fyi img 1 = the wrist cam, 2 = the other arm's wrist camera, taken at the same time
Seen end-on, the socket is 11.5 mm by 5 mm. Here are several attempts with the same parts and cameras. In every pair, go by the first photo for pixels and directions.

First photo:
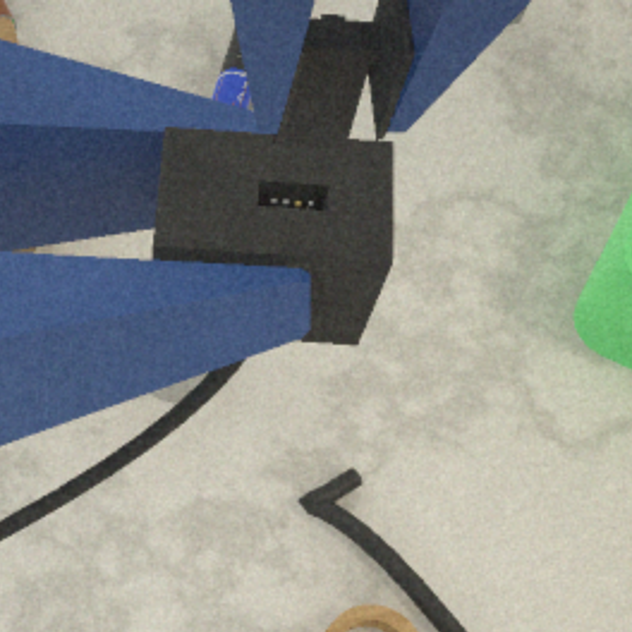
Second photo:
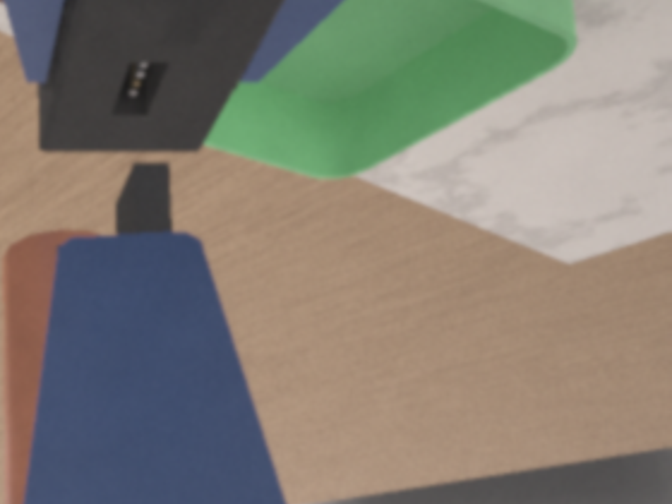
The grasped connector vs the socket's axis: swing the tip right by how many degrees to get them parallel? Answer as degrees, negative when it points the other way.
0

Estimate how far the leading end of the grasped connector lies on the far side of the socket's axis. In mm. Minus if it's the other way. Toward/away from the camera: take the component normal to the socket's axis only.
-0.2

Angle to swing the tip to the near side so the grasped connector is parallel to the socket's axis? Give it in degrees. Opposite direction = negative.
0

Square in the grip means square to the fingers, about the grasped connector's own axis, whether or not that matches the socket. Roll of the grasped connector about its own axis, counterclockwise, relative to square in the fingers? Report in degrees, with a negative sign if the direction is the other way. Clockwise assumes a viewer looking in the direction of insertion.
-6

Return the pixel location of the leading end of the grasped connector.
x=308, y=136

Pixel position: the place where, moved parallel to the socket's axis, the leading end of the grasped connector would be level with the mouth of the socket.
x=294, y=196

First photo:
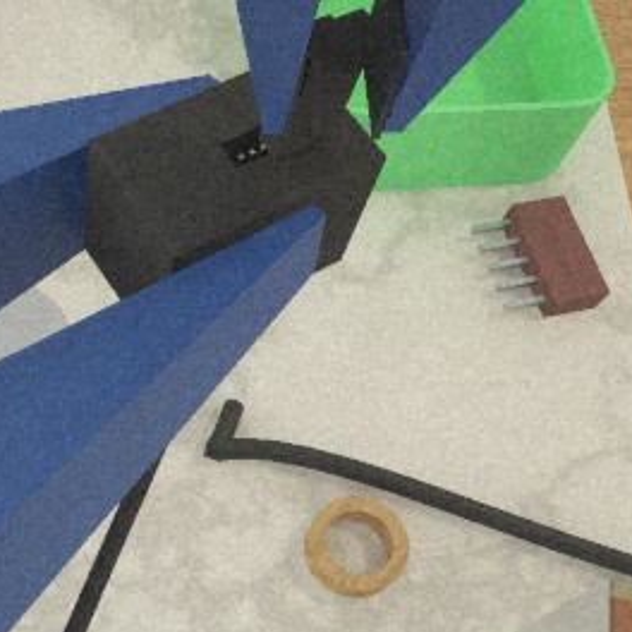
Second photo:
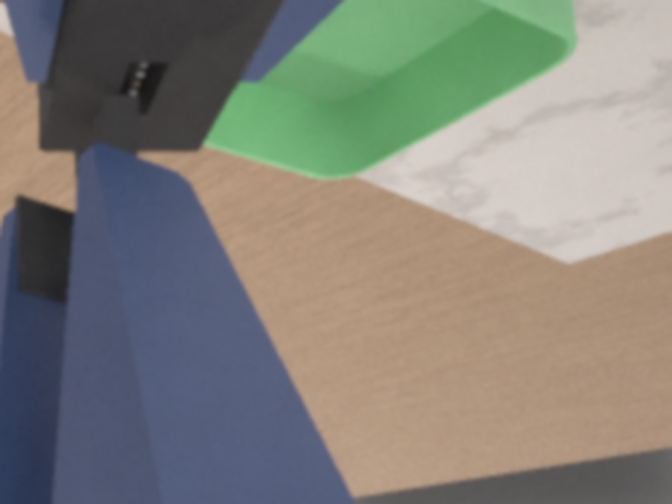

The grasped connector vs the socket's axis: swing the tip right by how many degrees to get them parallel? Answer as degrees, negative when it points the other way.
4

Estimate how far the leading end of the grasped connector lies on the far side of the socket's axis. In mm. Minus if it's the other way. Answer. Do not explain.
1.8

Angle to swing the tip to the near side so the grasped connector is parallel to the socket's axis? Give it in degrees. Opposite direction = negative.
-2

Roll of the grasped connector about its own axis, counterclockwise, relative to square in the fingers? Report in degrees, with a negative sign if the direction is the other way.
31

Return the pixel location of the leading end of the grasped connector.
x=295, y=138

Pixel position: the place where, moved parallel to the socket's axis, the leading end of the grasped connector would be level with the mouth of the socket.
x=294, y=141

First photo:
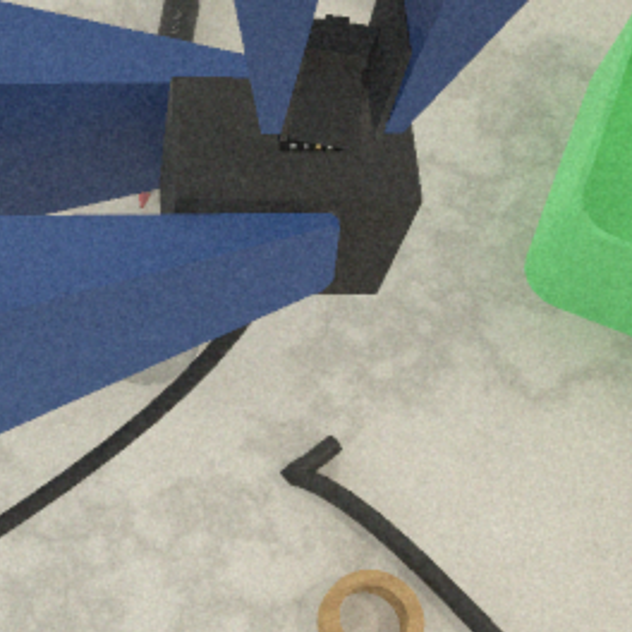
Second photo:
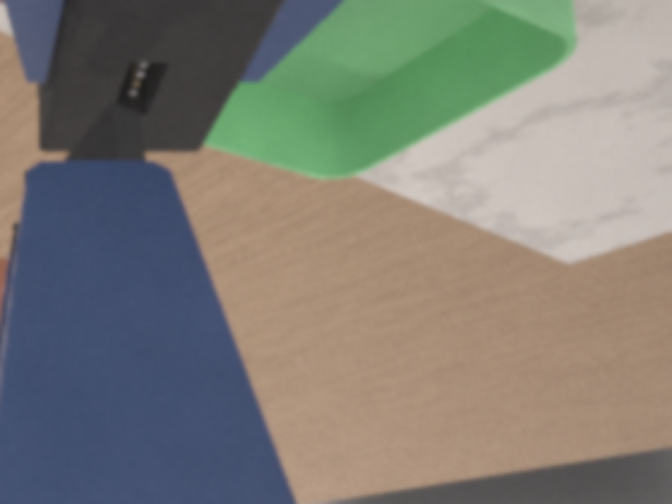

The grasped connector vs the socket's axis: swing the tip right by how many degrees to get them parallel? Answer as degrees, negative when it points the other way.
-14

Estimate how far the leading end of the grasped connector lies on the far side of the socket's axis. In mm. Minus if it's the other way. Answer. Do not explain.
-4.8

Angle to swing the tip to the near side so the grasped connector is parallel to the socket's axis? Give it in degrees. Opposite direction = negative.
5

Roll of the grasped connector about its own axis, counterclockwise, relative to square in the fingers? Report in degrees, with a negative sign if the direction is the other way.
-25

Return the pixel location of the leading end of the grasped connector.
x=329, y=134

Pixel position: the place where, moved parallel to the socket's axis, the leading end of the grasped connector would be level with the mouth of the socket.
x=319, y=165

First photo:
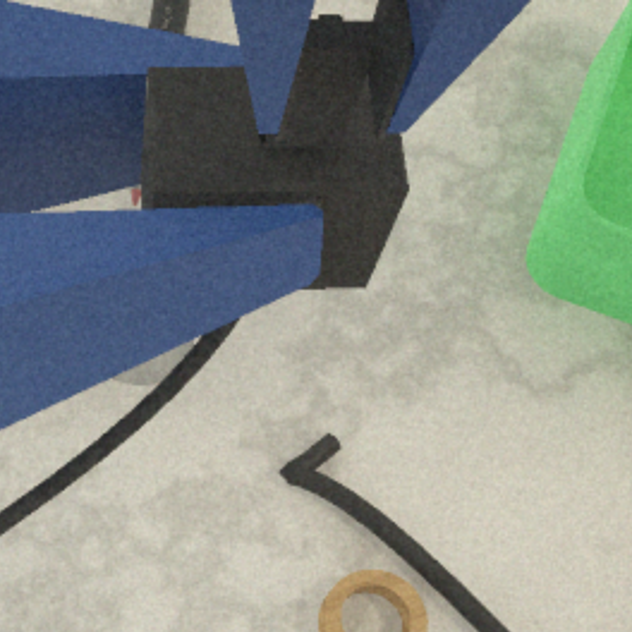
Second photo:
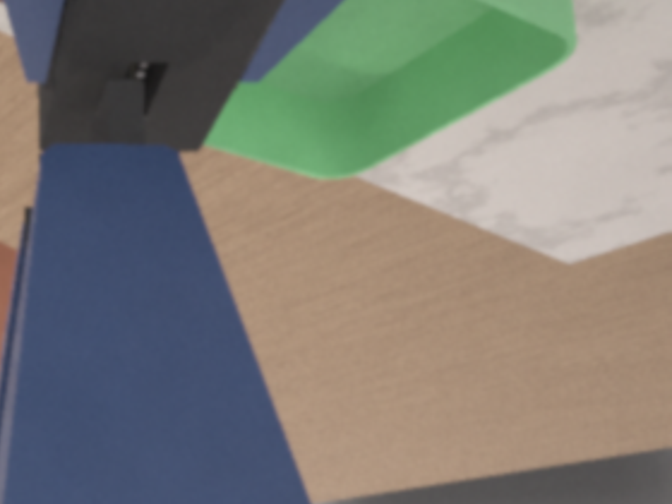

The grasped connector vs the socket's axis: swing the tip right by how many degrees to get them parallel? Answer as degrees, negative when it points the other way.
2

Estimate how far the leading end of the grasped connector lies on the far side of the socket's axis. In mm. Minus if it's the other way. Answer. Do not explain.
-2.8

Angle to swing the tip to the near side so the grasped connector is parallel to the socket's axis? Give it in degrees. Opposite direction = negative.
-1

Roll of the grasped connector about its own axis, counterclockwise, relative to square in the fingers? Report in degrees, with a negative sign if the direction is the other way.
0

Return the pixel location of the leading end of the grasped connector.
x=301, y=136

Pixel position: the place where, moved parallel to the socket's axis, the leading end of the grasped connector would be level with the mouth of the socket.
x=299, y=144
